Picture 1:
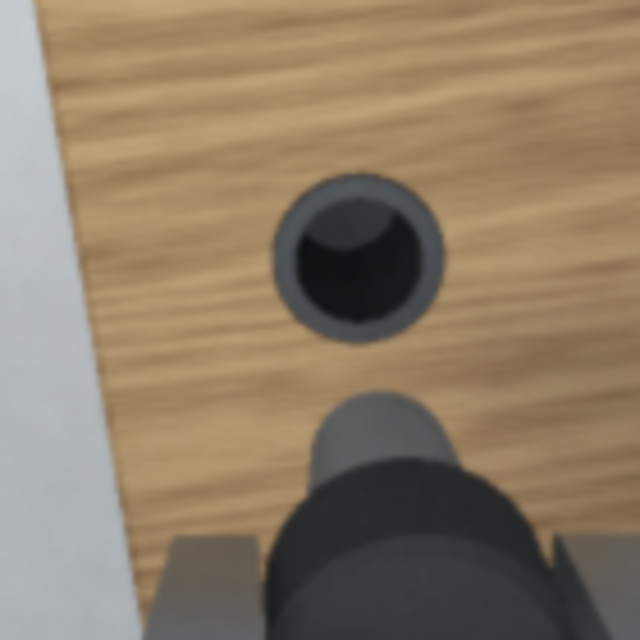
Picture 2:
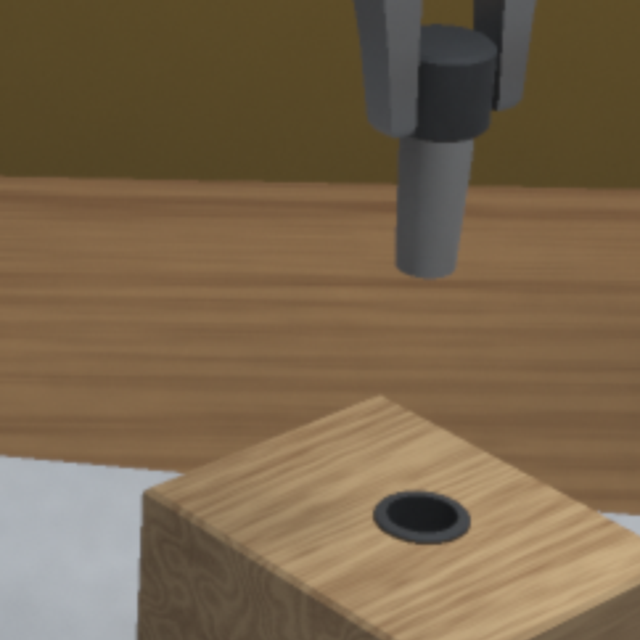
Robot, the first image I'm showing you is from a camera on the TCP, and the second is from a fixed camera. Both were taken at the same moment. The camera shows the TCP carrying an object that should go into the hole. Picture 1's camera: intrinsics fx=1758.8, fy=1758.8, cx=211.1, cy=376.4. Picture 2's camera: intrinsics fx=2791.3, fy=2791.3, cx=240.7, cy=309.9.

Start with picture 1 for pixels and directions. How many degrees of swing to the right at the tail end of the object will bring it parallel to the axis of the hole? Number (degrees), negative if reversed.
0
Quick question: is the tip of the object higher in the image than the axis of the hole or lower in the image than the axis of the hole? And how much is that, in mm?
6.6 mm lower
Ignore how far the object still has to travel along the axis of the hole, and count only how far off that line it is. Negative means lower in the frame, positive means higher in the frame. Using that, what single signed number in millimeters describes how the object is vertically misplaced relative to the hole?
-6.6 mm
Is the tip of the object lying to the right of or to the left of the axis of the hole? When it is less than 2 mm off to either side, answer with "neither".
neither
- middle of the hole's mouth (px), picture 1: (358, 261)
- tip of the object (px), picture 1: (380, 457)
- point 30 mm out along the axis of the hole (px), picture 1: (372, 321)
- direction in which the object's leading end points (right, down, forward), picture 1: [0.04, -0.26, 0.97]
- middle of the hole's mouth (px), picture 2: (422, 514)
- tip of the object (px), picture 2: (425, 265)
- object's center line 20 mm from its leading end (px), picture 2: (433, 171)
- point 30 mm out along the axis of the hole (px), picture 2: (434, 382)
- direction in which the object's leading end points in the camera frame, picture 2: [-0.05, 0.89, 0.44]
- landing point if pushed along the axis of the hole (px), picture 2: (404, 499)
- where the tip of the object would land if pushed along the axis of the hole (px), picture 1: (354, 317)
